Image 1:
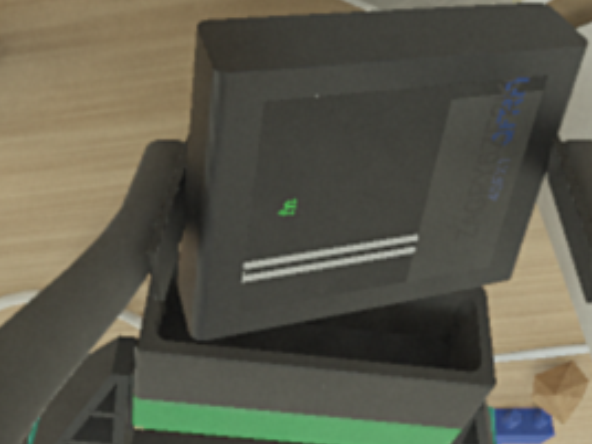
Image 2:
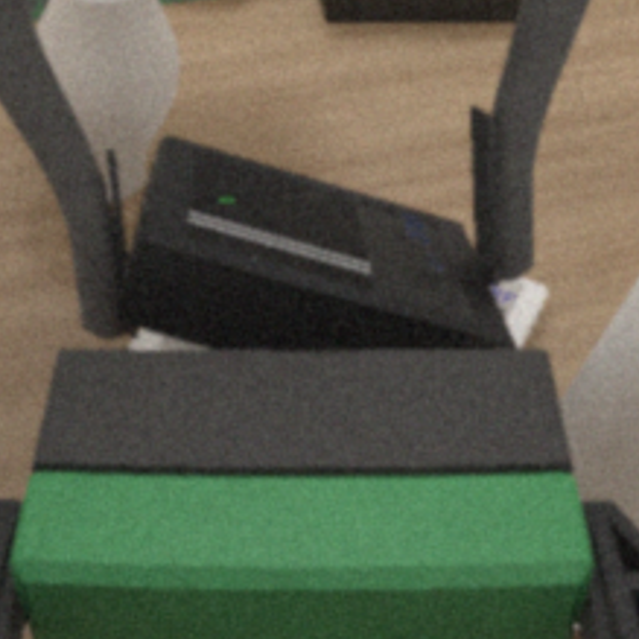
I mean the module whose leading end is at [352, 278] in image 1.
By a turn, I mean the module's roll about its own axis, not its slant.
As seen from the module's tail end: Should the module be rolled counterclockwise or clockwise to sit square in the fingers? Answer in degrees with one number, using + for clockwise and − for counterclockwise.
22

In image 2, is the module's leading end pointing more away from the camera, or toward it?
Toward

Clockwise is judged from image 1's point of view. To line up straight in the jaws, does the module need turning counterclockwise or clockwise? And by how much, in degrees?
Clockwise, 22 degrees
